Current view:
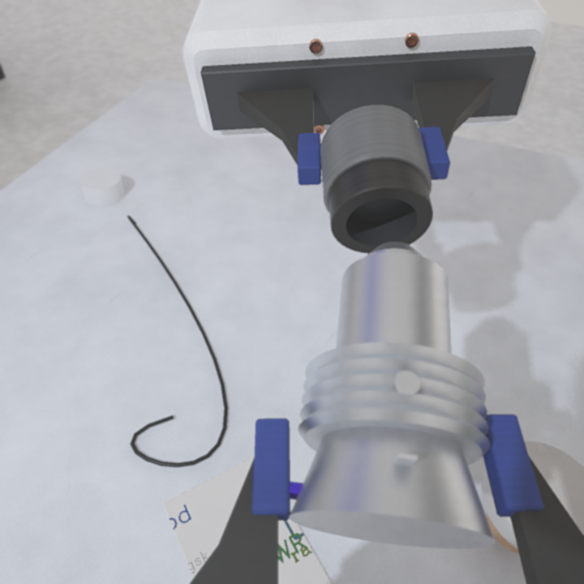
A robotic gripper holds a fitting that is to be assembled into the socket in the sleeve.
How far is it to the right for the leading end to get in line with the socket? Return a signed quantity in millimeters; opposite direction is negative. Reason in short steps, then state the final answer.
Leading end at (394, 254), socket at (381, 223)
Gap along the axis ≈ 11.3 mm
Pushed straight in, it lands at (389, 222)
Its miss has a component of 8.3 px to the right
Scale that way ≈ 3.58 px/mm
Offset = 8.3 / 3.58 = 2.3 mm
So: -2.3
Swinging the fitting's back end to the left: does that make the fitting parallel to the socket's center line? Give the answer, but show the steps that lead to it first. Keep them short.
Leading end at (394, 254)
50 mm back along its center line: (390, 436)
If it were straight, that would be at (424, 437)
The difference has a component of 34.1 px to the left
At about 4.69 px/mm, that's 34.1 / 4.69 = 7.3 mm
Its back end leans asin(7.3 / 50) = 8° that way, so its leading end points to the right
So: no
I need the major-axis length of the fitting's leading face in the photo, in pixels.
41
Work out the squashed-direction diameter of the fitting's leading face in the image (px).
25
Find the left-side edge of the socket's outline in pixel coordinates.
(346, 229)
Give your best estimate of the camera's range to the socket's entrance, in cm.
14.3 cm
